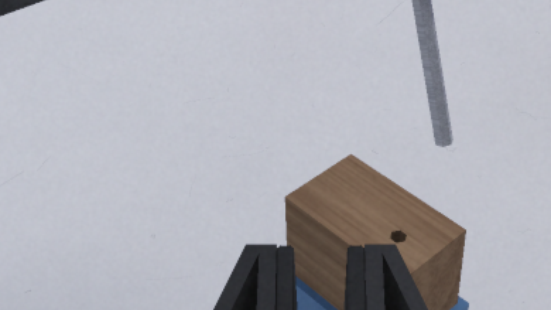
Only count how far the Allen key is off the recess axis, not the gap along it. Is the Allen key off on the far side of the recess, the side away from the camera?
No
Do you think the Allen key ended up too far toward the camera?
Yes
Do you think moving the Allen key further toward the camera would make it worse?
Yes
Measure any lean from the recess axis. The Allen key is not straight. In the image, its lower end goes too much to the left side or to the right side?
right
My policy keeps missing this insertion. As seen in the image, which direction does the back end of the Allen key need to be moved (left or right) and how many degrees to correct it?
Right, 13 degrees
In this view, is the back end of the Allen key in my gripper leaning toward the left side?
Yes
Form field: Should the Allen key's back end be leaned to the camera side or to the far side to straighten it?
The back end should be leaned 15° to the camera side.
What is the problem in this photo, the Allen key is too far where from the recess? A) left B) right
B
